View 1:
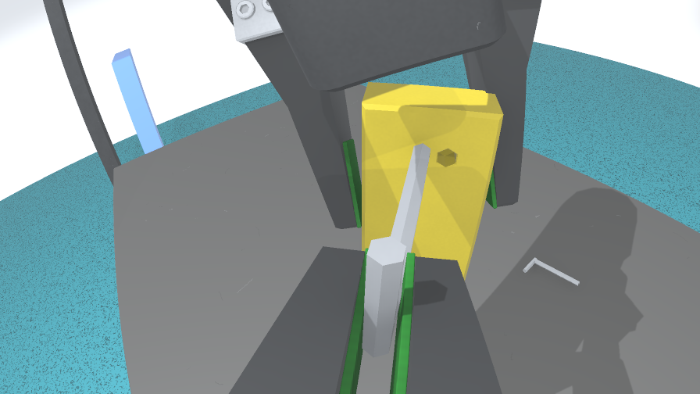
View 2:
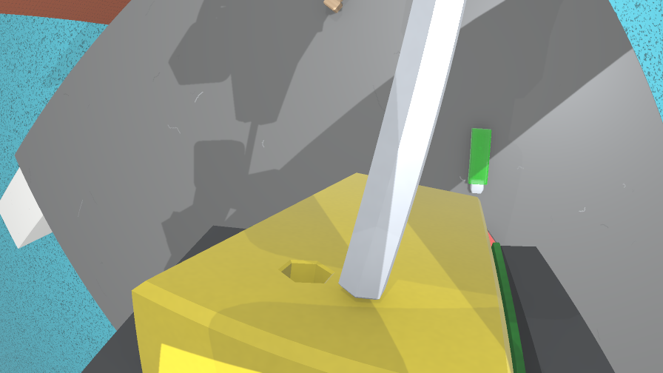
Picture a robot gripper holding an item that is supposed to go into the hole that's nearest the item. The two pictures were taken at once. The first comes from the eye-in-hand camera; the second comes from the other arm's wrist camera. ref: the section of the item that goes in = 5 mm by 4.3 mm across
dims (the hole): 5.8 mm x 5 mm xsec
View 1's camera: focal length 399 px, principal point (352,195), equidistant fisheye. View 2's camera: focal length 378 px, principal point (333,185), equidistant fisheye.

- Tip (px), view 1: (421,150)
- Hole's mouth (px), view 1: (446,158)
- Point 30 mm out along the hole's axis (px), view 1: (452,237)
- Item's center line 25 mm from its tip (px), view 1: (408,212)
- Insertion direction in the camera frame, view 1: [0.15, -0.61, 0.78]
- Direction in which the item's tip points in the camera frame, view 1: [0.25, -0.60, 0.76]
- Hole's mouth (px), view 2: (306,270)
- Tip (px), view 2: (361,288)
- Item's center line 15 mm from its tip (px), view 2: (404,144)
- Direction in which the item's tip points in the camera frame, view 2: [-0.24, 0.94, 0.24]
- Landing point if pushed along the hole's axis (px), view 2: (360,295)
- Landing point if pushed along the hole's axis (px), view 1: (421,149)
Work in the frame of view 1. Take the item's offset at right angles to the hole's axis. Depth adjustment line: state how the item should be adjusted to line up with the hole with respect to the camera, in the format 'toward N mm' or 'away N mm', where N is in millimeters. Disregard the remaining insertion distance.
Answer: away 3.2 mm
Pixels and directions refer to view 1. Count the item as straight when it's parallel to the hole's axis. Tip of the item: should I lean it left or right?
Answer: Left.
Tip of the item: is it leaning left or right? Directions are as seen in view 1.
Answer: Right.
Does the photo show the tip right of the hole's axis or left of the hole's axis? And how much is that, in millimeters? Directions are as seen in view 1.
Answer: 6.4 mm left
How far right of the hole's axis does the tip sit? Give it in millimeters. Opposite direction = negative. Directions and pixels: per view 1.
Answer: -6.4
